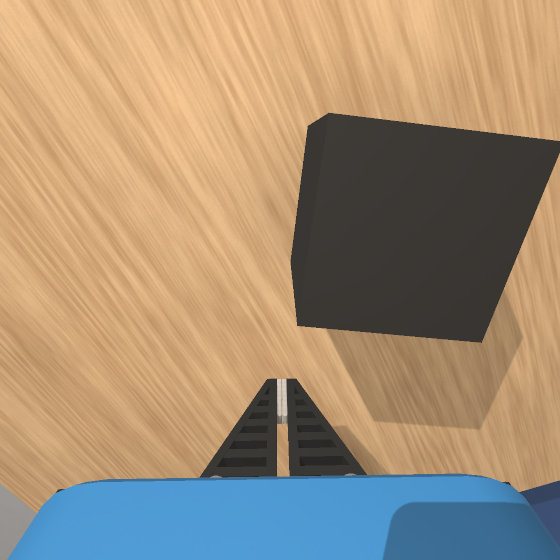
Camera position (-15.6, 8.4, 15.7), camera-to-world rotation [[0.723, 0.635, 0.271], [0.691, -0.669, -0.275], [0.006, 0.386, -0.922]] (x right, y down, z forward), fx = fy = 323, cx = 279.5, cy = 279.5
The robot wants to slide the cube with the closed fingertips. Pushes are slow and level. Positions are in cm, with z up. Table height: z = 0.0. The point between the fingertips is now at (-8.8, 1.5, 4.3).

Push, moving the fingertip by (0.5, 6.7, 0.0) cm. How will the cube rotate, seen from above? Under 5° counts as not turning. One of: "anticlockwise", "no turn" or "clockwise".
anticlockwise

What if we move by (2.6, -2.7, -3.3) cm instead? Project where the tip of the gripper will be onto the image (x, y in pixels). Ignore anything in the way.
(280, 395)

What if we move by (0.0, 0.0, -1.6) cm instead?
(281, 360)

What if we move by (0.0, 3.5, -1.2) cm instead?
(335, 319)
